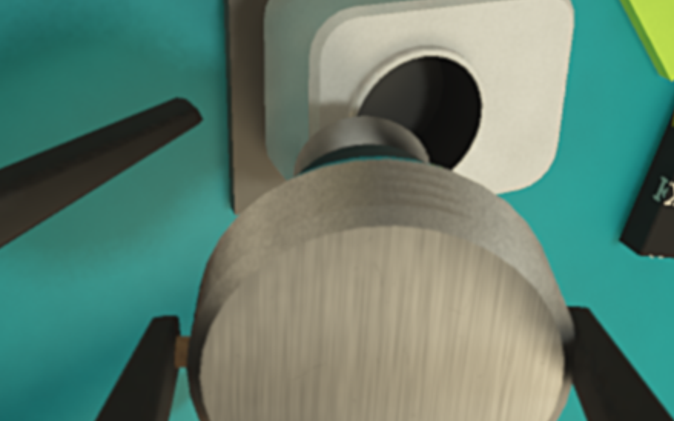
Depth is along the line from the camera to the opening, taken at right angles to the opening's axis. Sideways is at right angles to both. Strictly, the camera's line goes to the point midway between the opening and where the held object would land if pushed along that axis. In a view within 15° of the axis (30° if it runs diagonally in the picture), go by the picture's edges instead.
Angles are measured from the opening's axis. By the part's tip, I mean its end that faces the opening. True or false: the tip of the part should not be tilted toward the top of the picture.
True

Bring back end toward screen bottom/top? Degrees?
Toward screen top, 16°

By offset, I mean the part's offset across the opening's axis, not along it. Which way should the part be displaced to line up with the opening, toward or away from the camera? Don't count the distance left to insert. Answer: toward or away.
away

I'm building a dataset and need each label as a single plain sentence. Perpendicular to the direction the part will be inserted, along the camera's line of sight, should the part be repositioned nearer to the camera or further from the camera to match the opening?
It should be repositioned further from the camera.

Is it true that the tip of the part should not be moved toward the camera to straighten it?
No

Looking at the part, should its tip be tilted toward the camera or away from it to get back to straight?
toward

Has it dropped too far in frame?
Yes
